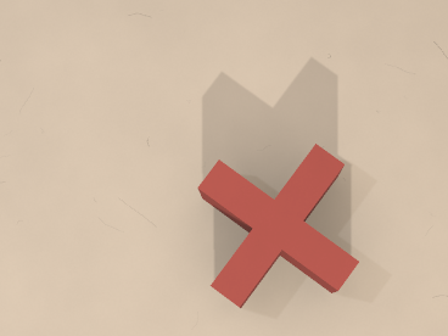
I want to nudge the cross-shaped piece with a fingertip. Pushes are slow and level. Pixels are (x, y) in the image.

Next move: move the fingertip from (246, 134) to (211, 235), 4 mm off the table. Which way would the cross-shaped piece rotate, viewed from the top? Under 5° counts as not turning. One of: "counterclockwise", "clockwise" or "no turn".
counterclockwise
